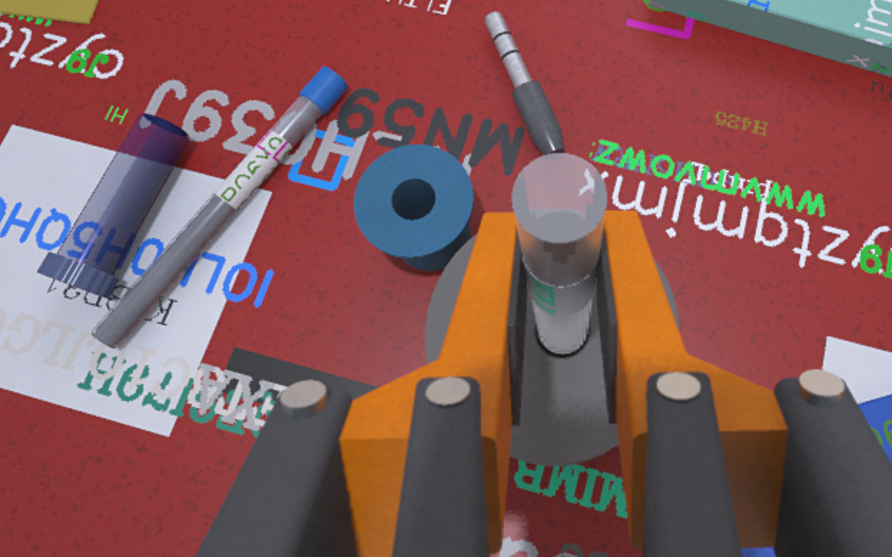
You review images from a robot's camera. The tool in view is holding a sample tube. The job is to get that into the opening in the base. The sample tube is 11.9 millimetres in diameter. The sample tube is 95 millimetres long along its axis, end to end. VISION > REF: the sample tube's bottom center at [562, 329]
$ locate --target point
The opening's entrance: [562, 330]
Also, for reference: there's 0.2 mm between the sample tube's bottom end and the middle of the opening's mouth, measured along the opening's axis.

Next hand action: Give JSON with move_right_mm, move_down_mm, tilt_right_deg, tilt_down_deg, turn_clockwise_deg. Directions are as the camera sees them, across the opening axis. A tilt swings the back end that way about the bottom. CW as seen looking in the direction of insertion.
{"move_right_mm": -0.1, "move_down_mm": 0.2, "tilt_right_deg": 0, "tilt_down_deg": 0, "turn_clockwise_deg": 0}
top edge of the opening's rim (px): [562, 303]
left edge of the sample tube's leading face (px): [540, 329]
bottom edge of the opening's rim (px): [562, 357]
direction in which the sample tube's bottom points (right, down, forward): [0.00, 0.35, 0.94]
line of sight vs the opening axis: 9.8 degrees
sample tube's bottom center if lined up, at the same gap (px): [562, 330]
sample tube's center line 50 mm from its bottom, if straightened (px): [562, 280]
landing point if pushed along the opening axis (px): [562, 329]
